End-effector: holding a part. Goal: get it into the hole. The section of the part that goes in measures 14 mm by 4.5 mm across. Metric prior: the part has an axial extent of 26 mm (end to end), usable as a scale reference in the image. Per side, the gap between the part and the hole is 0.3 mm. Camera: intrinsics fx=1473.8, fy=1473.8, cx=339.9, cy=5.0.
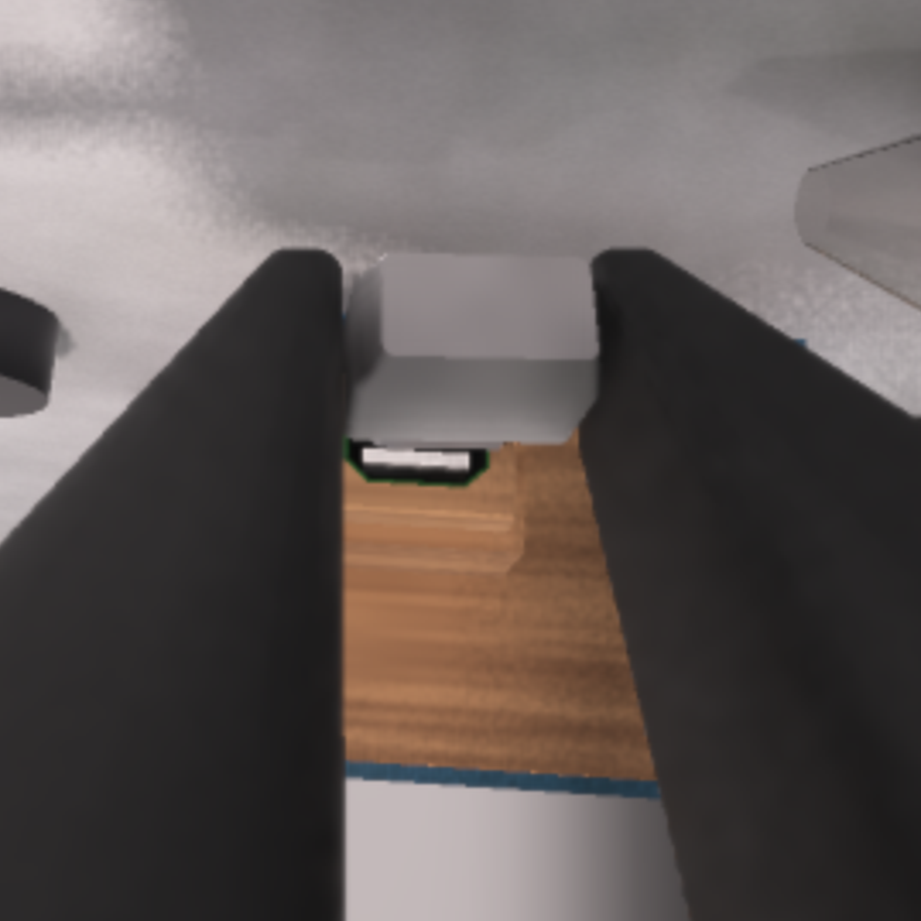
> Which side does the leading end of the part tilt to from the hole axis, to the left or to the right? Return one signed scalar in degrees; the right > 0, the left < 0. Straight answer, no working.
-4

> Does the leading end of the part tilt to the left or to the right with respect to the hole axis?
Left

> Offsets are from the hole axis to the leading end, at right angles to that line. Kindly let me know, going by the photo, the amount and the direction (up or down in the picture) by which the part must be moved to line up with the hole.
Up, 3 mm

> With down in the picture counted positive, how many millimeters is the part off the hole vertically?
3 mm

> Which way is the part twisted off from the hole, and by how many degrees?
Counterclockwise, 3°

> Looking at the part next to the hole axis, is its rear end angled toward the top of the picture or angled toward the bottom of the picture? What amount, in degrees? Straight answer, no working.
6° up

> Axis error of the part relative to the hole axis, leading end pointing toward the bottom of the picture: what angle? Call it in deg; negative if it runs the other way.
6
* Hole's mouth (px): (416, 456)
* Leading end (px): (438, 421)
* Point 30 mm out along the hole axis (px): (433, 394)
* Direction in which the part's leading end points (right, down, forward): [-0.07, 0.54, 0.84]

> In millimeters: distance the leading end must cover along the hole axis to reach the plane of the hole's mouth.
Hard to tell from nearly end-on: probably 30 to 47 mm. A look from the side would help.
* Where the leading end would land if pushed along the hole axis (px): (417, 491)
